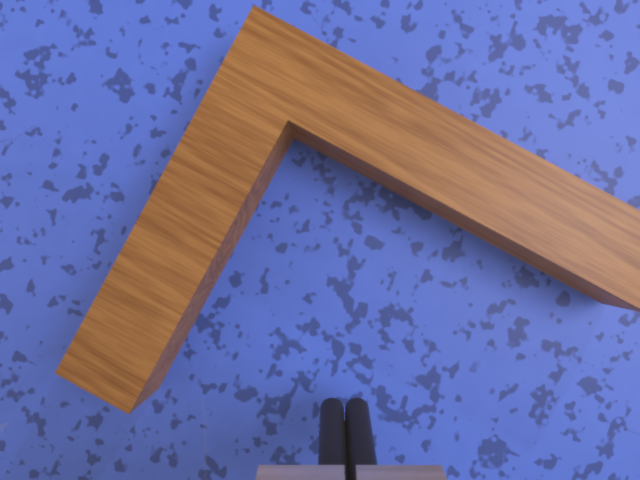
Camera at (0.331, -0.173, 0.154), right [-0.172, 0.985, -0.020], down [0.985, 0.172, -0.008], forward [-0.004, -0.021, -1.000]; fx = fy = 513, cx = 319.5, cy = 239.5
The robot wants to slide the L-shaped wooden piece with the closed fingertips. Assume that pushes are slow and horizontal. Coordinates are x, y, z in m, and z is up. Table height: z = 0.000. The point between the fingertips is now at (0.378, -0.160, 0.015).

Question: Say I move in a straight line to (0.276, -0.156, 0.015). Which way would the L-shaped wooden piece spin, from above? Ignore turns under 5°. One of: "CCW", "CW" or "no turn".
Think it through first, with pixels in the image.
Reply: The push goes from (344, 423) to (423, 54).
In the image, it goes mostly up.
The center of mass is at (335, 198).
The push's line passes right of the center of mass.
Pushing up, right of the center of mass, turns it counterclockwise.
Answer: CCW

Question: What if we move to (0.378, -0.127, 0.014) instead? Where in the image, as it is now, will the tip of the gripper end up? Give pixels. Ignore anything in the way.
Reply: (463, 443)
